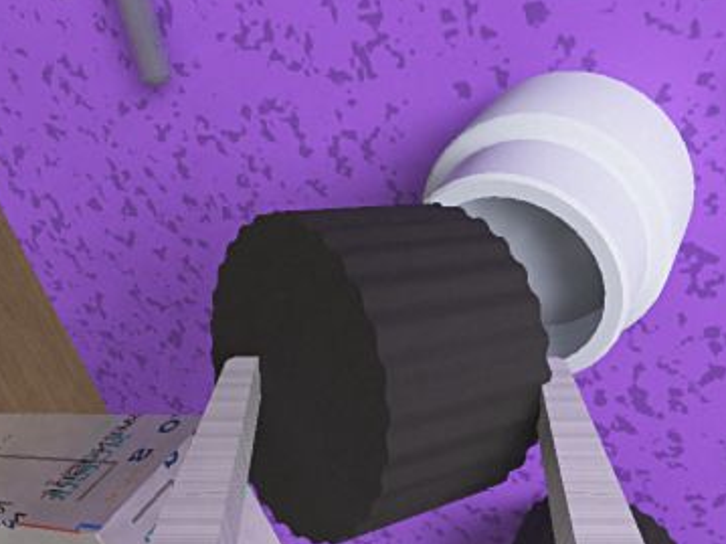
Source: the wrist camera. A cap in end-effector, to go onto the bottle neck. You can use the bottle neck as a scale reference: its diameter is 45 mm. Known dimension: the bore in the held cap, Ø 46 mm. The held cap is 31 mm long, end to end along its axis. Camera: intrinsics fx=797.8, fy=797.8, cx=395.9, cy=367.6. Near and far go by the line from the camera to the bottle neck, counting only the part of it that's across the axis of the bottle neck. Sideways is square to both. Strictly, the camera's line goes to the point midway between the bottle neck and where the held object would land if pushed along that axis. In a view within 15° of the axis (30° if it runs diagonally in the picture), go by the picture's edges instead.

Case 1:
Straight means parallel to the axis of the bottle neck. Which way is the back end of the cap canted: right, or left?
It's canted left.
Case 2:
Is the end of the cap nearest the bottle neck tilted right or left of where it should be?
right
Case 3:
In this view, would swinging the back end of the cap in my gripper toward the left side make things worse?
Yes
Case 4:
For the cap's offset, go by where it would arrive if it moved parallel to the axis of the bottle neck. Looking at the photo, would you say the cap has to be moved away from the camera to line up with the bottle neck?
No
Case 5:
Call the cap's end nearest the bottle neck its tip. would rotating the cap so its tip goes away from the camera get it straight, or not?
no
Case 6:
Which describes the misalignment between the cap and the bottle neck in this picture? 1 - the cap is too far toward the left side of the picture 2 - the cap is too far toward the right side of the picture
1
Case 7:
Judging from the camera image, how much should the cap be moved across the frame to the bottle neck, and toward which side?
4 mm toward the right
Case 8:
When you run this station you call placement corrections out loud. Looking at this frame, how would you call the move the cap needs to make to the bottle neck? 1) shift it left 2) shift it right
2
